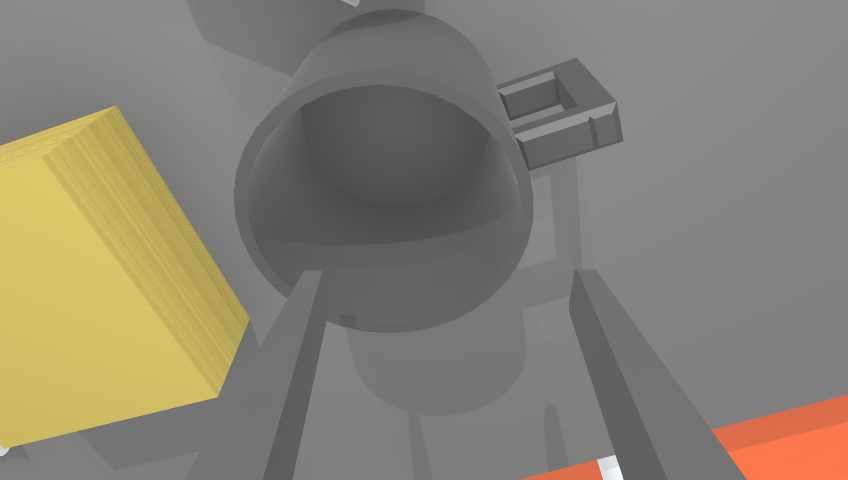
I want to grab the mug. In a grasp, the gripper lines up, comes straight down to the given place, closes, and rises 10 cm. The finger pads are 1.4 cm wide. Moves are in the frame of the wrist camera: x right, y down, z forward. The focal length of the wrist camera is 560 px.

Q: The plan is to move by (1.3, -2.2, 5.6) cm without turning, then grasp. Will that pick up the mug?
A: Yes

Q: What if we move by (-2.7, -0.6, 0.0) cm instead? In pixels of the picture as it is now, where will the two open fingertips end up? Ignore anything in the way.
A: (220, 263) and (465, 262)

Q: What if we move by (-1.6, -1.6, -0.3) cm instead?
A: (260, 225) and (511, 224)

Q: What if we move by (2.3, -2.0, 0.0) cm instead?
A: (413, 210) and (659, 209)

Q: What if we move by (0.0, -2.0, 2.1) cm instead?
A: (338, 214) and (552, 213)
